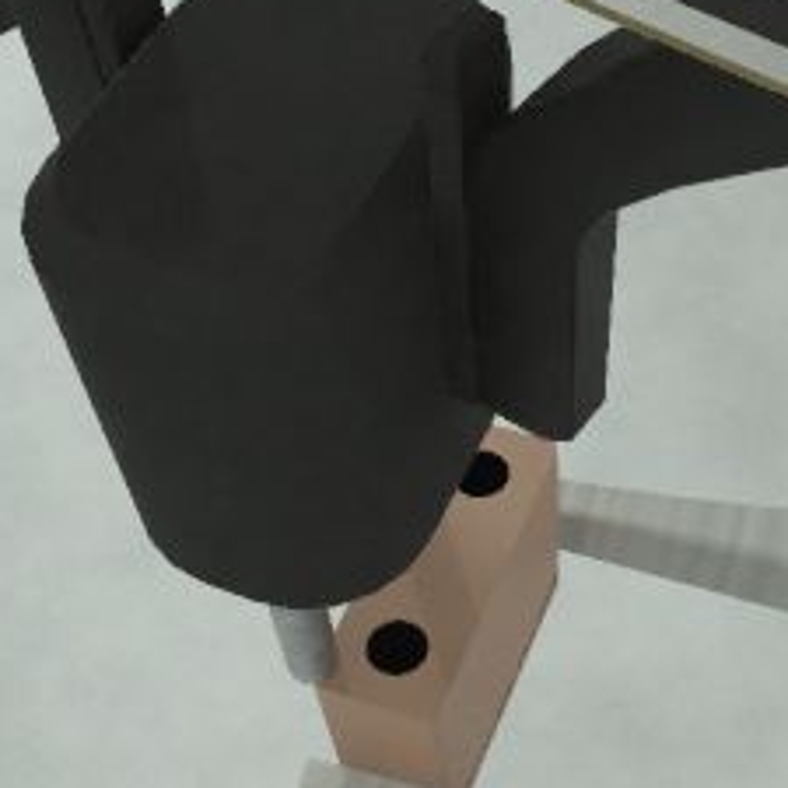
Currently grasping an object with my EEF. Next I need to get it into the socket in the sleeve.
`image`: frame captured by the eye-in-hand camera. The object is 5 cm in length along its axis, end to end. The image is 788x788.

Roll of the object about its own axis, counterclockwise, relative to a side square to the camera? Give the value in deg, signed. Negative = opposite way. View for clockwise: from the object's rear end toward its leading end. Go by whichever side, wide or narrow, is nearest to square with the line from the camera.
-35
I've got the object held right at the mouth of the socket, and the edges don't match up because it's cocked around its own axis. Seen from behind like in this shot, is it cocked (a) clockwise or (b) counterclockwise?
a
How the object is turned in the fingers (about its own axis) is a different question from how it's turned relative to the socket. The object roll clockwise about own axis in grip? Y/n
no
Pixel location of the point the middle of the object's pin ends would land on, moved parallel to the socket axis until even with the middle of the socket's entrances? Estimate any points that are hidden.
[364, 574]
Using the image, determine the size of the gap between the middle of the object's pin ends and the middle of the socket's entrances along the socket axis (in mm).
0 mm
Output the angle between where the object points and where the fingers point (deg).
0 deg
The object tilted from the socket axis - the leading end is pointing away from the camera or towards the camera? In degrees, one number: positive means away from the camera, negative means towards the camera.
1
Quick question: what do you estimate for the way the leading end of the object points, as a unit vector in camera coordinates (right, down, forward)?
[0.00, 0.52, 0.85]
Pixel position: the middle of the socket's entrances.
[440, 557]
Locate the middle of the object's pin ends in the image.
[364, 573]
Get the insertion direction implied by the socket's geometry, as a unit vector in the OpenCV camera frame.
[0.02, 0.53, 0.85]
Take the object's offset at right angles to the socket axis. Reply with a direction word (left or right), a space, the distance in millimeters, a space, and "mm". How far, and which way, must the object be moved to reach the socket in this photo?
right 7 mm
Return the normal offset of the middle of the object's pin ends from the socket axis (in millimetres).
7 mm
